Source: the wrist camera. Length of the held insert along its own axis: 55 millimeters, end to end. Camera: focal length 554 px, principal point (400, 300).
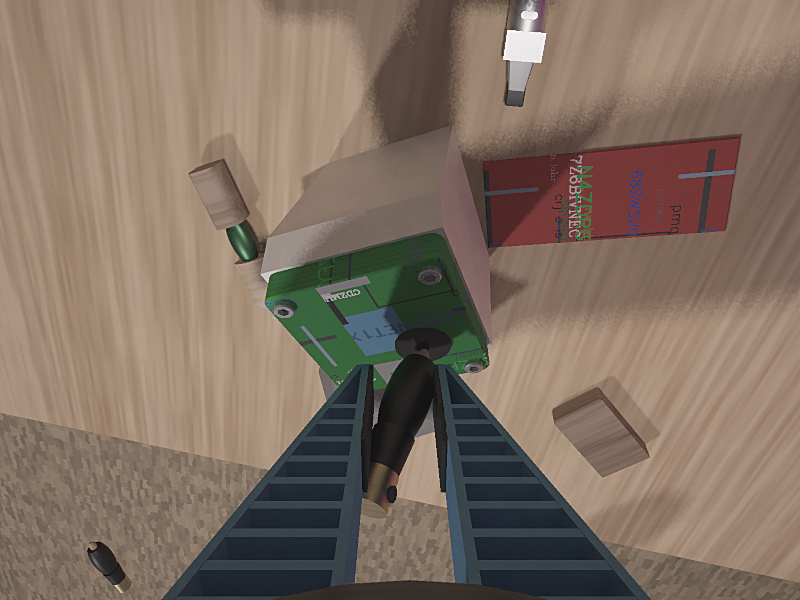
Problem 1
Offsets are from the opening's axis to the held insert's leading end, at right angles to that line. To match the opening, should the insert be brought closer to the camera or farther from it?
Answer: Farther
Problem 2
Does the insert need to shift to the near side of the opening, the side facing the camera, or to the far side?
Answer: far
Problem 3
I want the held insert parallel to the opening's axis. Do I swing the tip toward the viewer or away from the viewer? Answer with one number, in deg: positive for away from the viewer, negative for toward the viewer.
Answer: -5
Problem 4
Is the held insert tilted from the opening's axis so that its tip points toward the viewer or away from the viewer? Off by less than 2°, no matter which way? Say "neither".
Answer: Away
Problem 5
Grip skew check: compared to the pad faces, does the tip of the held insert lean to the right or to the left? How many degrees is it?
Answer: Right, 18°
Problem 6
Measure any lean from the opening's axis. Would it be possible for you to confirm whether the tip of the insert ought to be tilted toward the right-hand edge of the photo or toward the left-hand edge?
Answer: It ought to be tilted toward the left-hand edge.
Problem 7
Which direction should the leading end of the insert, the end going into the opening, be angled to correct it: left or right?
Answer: left
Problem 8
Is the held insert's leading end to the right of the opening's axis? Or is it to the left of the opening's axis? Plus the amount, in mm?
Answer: Right, 0.5 mm
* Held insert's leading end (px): (424, 351)
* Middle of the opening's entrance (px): (423, 347)
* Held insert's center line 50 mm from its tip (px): (373, 489)
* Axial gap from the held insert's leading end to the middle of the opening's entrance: 2.3 mm
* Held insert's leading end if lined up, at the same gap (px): (423, 353)
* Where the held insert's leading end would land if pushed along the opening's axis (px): (424, 345)
